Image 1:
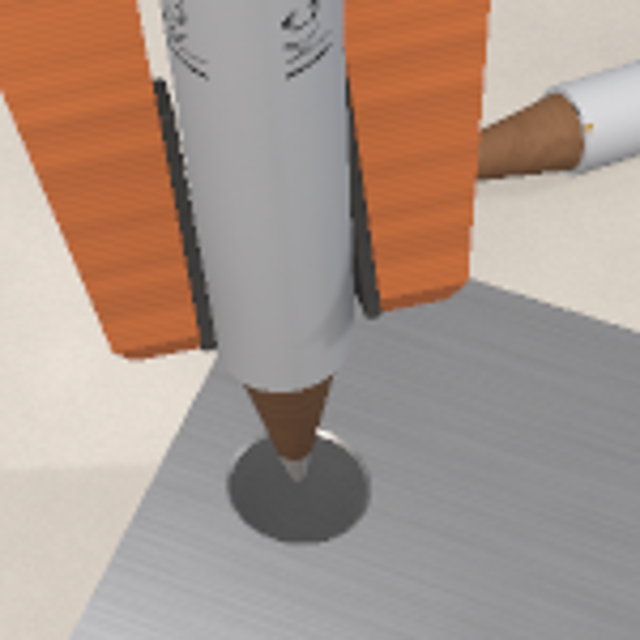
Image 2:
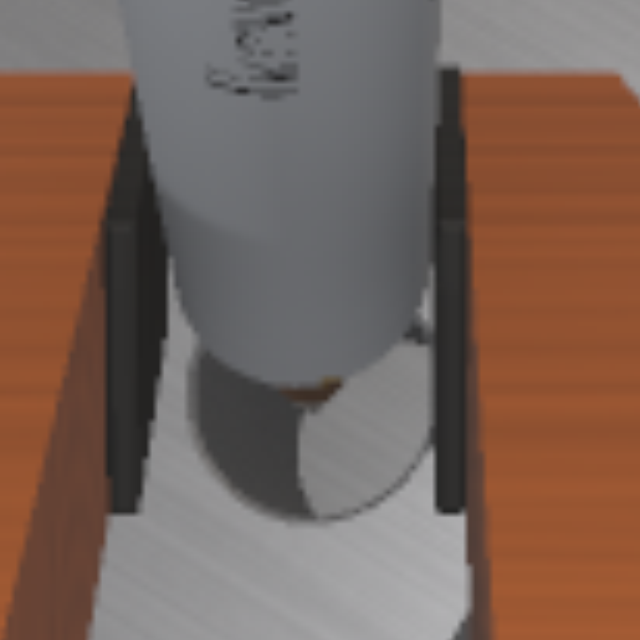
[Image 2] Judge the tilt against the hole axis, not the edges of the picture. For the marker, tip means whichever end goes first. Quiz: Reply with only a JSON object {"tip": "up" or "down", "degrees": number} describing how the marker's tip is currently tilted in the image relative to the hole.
{"tip": "down", "degrees": 7.5}

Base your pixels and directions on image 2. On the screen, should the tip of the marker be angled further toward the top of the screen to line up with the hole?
Yes

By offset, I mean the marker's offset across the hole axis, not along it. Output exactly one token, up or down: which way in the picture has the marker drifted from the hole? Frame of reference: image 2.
down

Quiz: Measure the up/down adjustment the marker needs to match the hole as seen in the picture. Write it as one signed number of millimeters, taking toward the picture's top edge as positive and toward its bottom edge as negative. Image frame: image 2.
+1 mm

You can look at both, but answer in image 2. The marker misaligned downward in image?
Yes

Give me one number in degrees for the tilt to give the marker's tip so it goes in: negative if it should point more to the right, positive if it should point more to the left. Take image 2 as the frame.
-8.6°

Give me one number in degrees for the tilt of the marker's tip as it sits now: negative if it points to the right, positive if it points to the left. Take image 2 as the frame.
+8.6°

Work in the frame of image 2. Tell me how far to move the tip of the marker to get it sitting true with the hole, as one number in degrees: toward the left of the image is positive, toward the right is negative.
-8.6°
